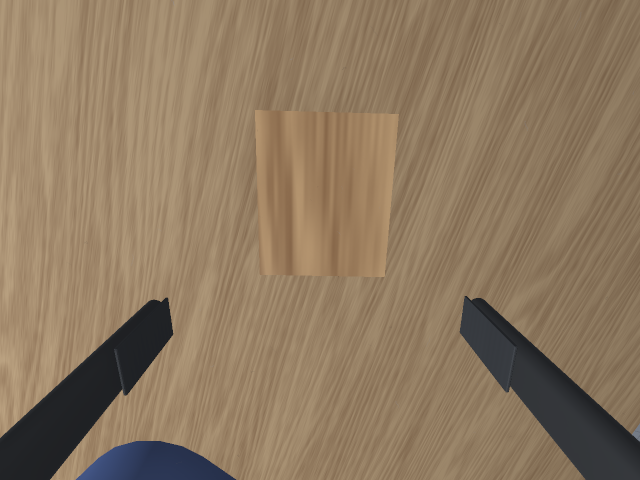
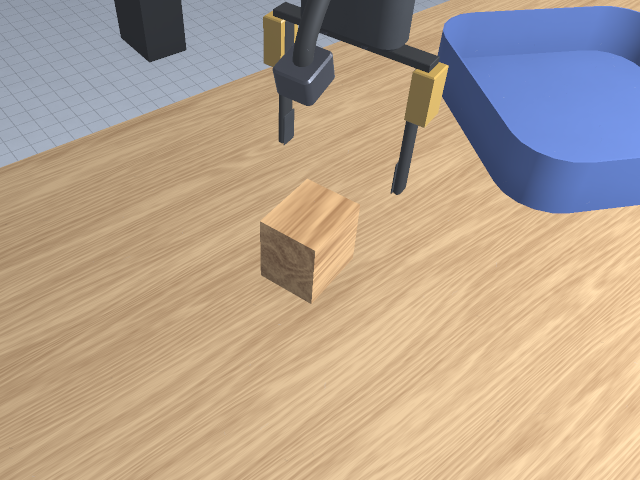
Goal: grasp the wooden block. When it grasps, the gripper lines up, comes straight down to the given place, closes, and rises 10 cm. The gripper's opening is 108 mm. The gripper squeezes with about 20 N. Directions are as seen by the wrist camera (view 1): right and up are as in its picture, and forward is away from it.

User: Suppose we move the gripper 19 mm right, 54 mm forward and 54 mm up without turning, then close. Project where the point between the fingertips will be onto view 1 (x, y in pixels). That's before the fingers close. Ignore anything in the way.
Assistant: [353, 192]

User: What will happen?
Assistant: It's held firmly, and lifts cleanly.
